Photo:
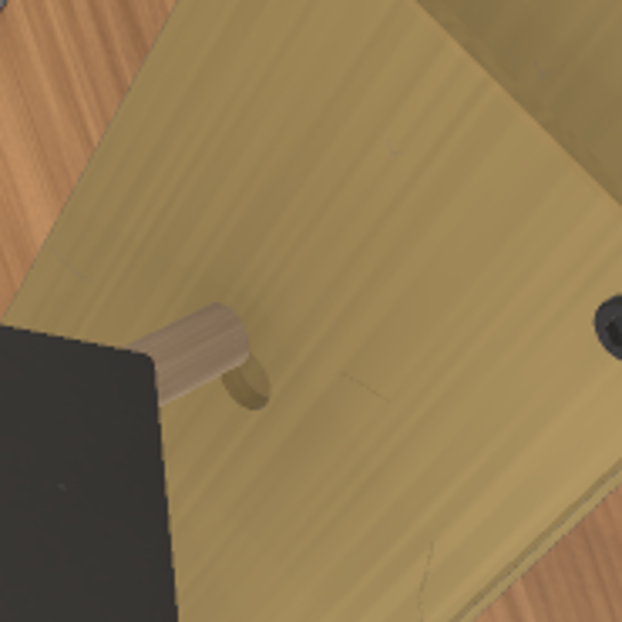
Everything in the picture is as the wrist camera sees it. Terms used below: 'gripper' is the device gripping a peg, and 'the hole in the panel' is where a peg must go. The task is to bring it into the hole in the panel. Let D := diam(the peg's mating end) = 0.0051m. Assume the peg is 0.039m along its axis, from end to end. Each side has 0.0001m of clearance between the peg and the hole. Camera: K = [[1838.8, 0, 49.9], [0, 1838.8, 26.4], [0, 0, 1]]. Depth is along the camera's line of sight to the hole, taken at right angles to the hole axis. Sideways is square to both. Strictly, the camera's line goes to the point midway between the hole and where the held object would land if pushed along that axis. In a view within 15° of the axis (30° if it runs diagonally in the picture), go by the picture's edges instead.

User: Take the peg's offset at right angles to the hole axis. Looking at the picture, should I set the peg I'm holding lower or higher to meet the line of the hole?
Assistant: lower
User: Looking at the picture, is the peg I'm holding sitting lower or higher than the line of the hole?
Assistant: higher
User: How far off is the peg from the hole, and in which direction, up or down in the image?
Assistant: 3.6 mm up
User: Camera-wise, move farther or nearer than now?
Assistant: Farther
